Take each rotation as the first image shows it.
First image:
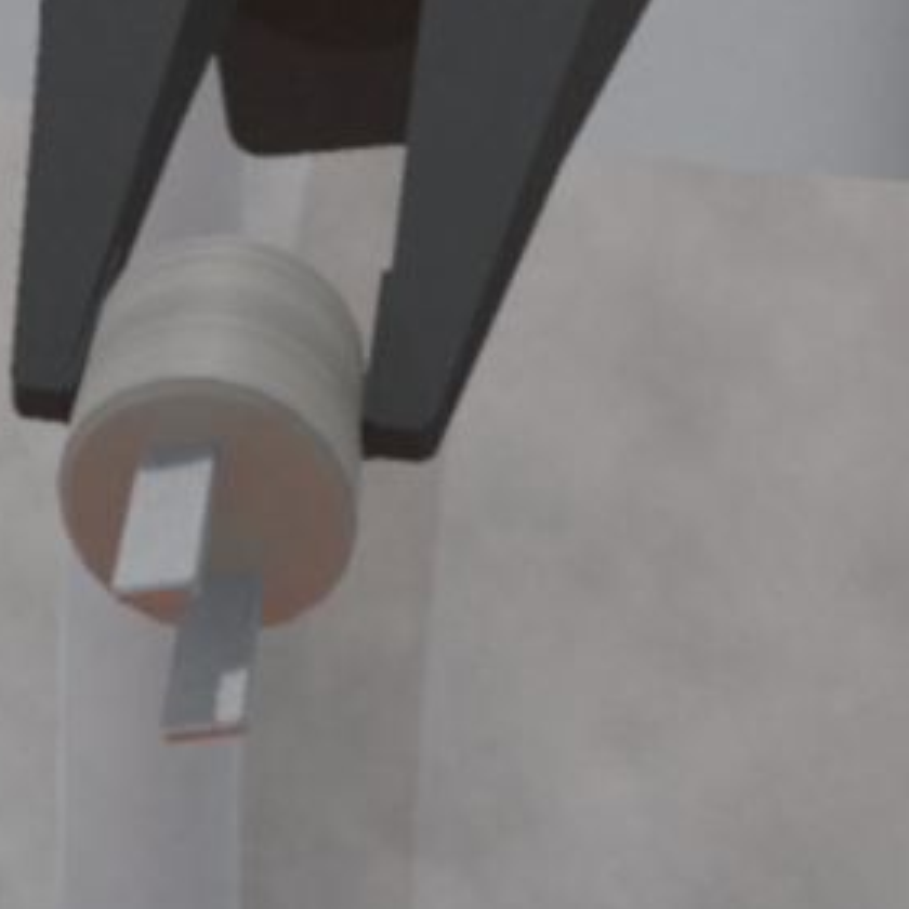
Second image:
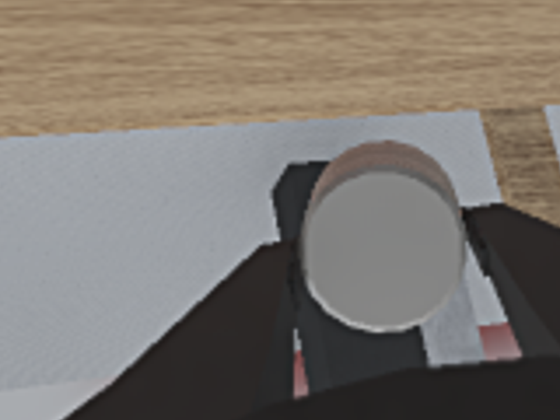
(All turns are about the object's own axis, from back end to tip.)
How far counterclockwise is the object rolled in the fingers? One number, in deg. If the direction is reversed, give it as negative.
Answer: 15
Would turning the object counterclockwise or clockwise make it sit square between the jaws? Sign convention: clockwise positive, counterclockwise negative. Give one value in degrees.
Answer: 15
